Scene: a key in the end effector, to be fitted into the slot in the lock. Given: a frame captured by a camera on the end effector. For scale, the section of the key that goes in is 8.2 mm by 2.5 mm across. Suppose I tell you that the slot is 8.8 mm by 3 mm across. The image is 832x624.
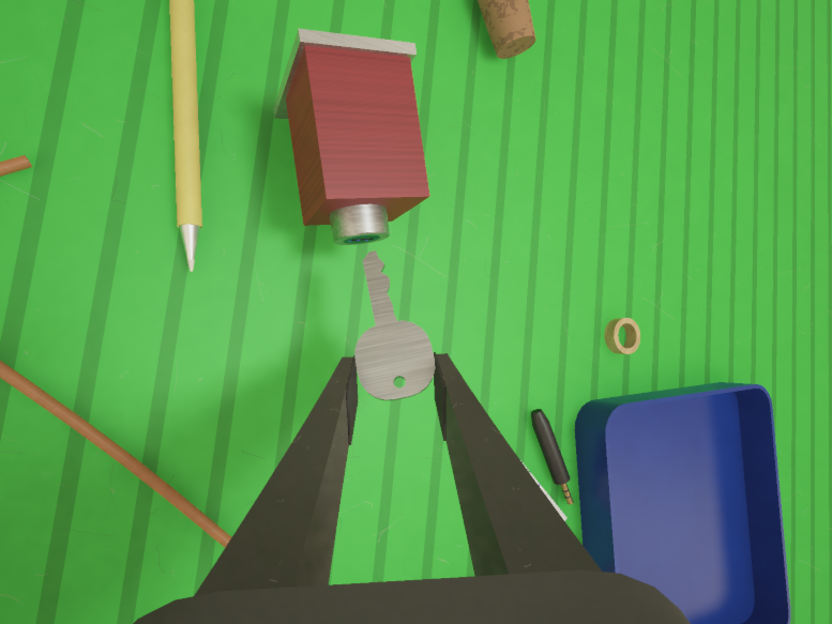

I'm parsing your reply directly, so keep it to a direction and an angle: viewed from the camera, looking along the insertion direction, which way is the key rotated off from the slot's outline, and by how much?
counterclockwise 22°

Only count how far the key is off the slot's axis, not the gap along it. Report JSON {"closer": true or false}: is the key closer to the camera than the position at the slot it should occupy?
{"closer": true}

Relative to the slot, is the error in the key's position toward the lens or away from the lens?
Toward the lens

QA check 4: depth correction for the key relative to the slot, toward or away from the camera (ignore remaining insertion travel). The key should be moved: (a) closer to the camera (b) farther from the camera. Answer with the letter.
b

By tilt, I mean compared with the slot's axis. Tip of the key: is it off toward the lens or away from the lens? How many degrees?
Away from the lens, 17°

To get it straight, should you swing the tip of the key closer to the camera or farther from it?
closer

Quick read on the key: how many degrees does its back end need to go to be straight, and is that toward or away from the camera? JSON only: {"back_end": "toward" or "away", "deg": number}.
{"back_end": "away", "deg": 17}

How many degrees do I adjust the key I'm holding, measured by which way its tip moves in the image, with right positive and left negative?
3°

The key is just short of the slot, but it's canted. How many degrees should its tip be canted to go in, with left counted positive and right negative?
-3°

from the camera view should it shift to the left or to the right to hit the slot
to the left

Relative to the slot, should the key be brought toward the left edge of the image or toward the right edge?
It should be brought toward the left edge.
